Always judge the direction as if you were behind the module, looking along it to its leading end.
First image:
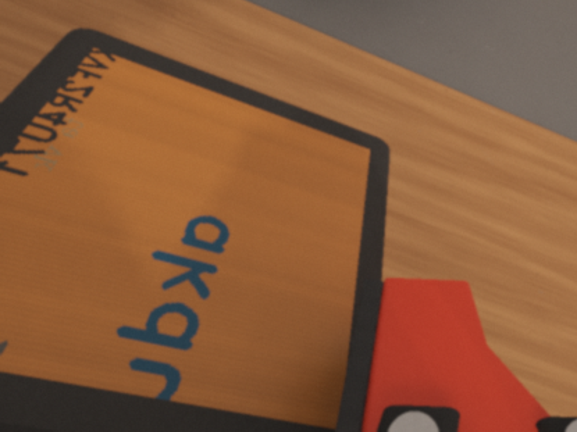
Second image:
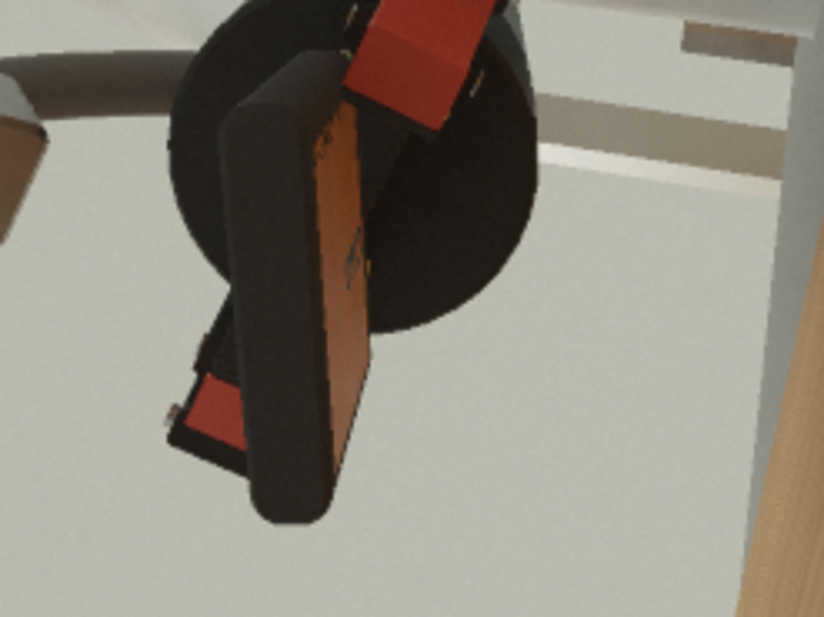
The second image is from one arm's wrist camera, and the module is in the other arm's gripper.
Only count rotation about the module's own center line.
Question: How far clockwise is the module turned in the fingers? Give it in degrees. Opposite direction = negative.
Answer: 28.3
